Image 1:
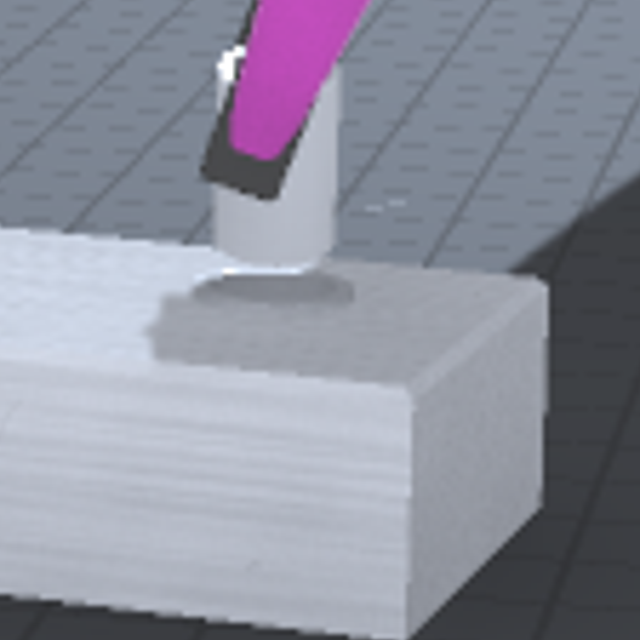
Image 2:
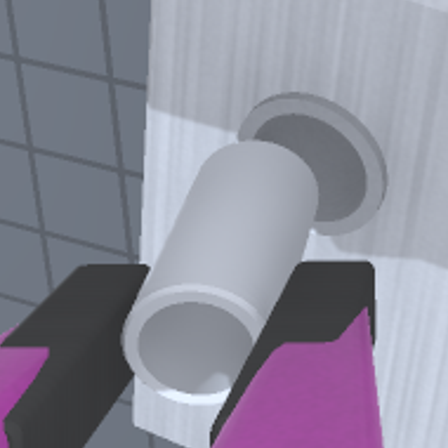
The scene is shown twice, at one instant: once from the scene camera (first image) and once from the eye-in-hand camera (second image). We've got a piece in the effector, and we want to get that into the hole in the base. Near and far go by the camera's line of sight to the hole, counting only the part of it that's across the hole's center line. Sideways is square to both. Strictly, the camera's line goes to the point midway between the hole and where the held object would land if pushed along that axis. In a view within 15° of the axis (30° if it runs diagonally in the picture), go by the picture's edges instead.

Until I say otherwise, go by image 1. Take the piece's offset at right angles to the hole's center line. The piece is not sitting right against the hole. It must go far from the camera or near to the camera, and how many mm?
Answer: Near to the camera, by 4.0 mm.

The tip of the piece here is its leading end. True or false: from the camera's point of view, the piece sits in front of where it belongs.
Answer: False

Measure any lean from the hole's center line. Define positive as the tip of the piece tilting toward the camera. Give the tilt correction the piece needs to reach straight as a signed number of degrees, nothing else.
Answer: 16

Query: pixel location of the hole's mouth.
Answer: (273, 285)

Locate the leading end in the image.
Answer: (273, 238)

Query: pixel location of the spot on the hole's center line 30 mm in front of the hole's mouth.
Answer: (280, 33)

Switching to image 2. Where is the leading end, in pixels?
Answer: (257, 193)

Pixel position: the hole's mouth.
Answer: (308, 168)

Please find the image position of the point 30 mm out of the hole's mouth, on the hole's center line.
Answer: (152, 377)

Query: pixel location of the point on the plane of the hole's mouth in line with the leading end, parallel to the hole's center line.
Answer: (278, 166)

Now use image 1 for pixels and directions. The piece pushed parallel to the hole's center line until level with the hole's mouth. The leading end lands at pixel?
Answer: (272, 278)
